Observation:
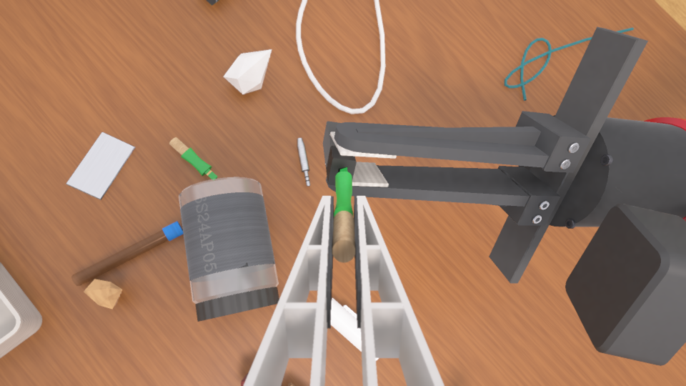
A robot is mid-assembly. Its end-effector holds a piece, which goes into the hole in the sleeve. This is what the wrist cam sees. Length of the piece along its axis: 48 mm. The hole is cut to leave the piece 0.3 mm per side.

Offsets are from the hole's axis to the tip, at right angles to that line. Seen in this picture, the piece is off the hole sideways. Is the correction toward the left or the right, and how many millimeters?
Toward the left, 1 mm
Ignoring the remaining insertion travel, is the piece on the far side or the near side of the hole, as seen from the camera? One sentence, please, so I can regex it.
It is on the near side.
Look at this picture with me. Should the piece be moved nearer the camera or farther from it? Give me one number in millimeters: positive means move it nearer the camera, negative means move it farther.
-1 mm
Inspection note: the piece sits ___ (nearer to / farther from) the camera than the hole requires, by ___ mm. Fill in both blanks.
Nearer to, 1 mm
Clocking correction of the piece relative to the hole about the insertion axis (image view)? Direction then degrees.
CW 12 deg
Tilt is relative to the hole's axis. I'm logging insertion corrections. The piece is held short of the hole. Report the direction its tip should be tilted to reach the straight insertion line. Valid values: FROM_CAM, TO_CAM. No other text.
TO_CAM
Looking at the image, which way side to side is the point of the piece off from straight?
Right
